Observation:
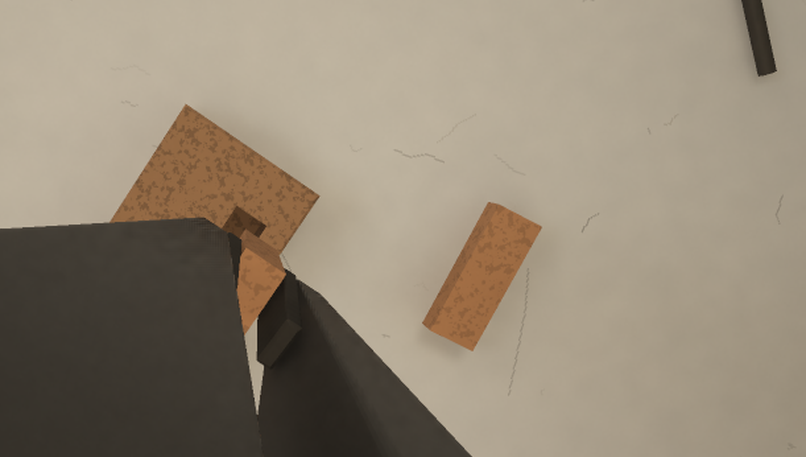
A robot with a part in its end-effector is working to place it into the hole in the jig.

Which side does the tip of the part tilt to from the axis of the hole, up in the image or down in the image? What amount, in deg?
down, 2°
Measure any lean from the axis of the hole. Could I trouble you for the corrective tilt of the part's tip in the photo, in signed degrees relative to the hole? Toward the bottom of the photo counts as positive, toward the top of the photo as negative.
-2°
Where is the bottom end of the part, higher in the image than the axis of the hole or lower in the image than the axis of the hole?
lower
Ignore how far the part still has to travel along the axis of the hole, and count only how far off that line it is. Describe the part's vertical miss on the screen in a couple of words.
Too far down
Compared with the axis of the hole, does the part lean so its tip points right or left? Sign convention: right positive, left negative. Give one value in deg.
2
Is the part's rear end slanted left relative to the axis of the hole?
yes
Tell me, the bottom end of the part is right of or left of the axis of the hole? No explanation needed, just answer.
right
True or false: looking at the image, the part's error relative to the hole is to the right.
True
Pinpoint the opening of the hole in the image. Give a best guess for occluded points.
(236, 239)
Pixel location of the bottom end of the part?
(244, 264)
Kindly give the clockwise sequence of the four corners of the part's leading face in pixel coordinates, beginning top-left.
(245, 229), (277, 250), (243, 300), (211, 279)
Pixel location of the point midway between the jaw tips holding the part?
(250, 271)
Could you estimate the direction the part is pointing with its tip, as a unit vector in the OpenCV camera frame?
[-0.01, -0.16, 0.99]
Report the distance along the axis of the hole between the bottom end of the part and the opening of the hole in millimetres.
Hard to tell when looking along the axis: probably 7 to 23 mm. A look from the side would help.
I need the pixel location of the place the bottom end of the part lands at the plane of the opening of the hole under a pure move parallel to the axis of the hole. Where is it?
(240, 248)
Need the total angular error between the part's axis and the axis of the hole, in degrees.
3°
